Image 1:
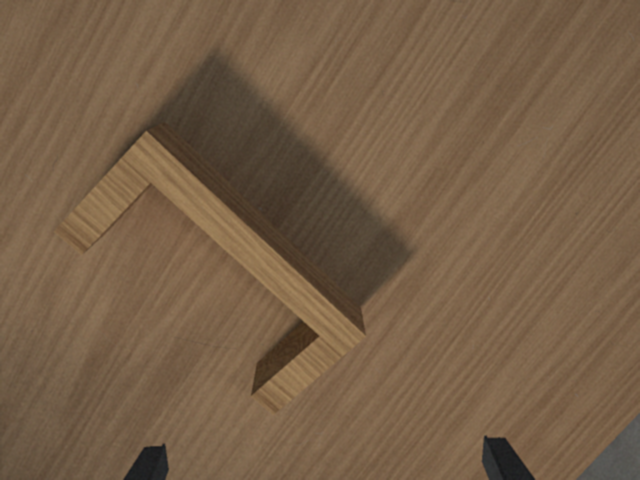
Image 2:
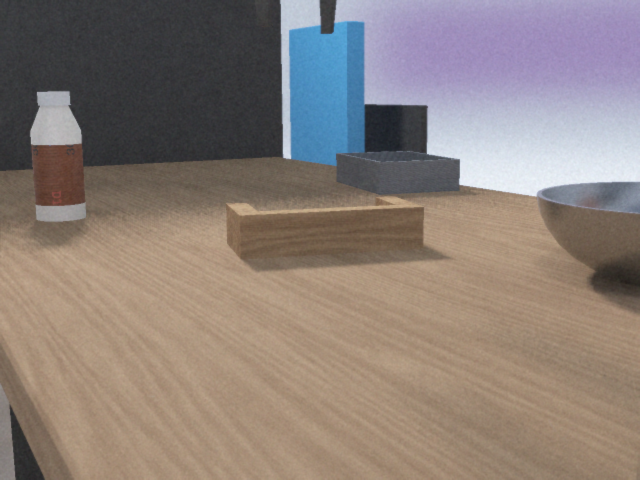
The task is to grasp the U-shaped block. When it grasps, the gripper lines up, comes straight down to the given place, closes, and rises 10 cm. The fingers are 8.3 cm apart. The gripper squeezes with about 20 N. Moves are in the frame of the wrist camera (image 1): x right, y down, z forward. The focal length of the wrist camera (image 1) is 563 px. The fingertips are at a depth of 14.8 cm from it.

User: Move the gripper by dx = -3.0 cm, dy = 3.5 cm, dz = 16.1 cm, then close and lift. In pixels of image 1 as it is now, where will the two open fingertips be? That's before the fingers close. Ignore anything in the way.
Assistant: (192, 408) and (343, 404)

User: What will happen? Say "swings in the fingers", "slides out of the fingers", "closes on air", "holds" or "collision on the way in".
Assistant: slides out of the fingers

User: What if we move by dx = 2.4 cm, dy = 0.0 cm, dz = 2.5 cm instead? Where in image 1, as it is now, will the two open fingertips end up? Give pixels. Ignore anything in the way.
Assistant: (266, 425) and (536, 418)

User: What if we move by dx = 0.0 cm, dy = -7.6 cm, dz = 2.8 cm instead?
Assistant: (191, 178) and (456, 172)

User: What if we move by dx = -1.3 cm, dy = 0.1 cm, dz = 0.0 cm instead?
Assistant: (116, 461) and (431, 453)
